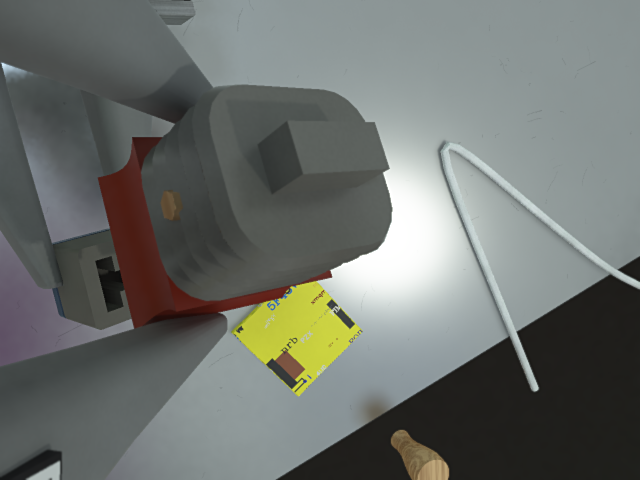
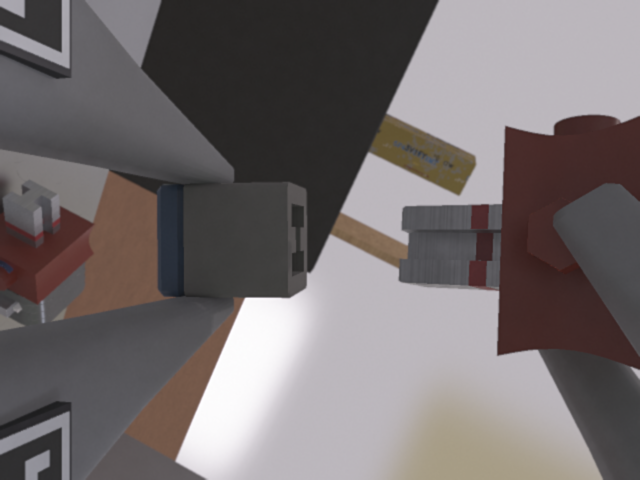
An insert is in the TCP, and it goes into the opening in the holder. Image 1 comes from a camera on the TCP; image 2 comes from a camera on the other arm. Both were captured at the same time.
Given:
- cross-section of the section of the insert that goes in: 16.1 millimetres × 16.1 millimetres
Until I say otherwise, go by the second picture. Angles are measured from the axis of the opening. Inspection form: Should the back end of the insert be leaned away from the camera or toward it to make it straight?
The back end should be leaned 20° away from the camera.

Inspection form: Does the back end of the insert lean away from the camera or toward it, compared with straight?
The back end leans 20° toward the camera.

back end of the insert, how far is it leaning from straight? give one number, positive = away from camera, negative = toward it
-20°

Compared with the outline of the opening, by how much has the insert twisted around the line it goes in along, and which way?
Clockwise, 8°.

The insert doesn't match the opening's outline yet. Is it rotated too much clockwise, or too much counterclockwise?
It's rotated too much clockwise.

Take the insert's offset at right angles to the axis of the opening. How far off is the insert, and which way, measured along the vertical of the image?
2 mm toward the bottom

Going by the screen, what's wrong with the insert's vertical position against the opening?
It's low

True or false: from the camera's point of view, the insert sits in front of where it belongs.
True

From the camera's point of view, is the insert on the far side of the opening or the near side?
The near side

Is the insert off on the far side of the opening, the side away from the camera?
No

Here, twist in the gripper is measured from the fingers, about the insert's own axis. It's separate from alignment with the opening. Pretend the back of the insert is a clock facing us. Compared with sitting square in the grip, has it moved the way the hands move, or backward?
It has moved backward, 8°.

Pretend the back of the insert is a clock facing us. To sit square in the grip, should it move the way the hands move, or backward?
It should move the way the hands move, 8°.

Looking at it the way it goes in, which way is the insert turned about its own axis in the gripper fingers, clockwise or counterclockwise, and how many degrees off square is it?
8° counterclockwise
